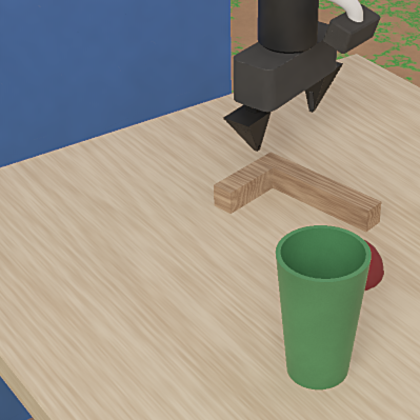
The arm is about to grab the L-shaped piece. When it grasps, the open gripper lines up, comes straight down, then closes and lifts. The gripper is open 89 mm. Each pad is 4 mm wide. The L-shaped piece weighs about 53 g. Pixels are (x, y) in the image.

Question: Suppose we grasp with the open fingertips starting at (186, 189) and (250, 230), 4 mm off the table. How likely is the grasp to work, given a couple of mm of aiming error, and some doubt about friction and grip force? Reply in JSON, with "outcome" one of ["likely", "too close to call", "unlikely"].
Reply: {"outcome": "too close to call"}
